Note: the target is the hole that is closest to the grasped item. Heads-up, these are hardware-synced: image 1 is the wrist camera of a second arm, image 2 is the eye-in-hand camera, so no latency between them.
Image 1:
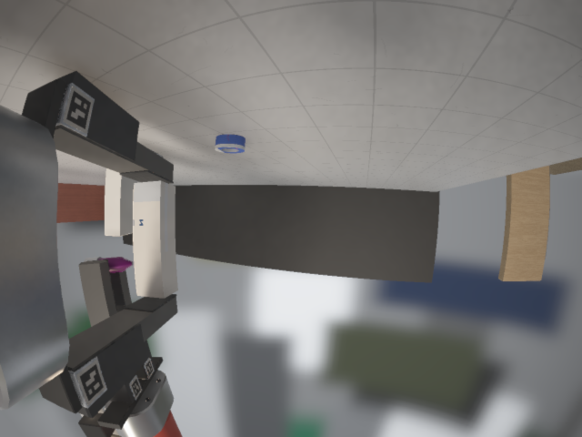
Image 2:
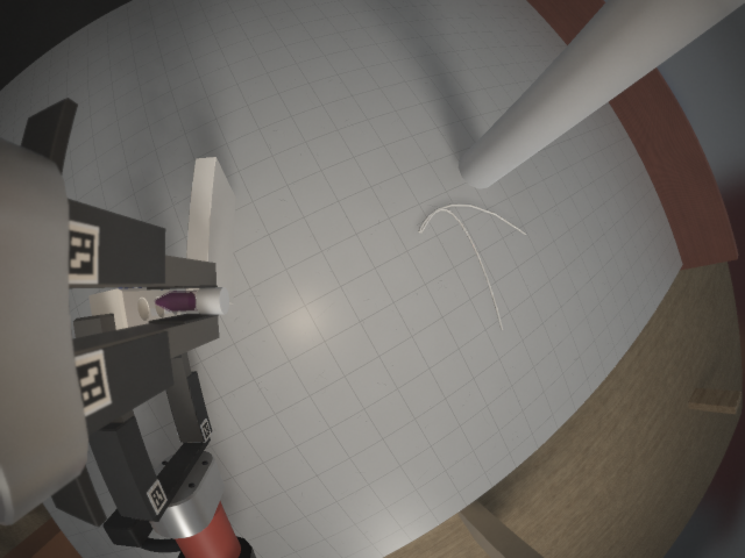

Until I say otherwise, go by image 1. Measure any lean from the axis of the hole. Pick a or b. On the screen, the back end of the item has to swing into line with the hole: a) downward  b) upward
b
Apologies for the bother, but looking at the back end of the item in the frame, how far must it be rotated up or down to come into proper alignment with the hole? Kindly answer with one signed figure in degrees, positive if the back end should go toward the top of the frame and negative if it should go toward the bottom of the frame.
+7°
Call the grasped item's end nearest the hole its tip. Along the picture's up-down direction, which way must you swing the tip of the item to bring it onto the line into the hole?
Downward
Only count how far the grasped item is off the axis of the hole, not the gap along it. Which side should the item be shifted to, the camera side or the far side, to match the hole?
The camera side, 3.1 mm.
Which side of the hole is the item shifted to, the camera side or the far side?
The far side, 3.1 mm.
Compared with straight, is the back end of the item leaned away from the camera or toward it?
Toward the camera
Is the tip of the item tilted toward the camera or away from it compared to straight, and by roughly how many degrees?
Away from the camera, 8°
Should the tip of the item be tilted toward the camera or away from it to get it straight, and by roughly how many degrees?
Toward the camera, 8°
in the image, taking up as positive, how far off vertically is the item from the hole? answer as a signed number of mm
-1.6 mm
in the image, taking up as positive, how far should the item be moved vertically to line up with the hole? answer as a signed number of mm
+1.6 mm
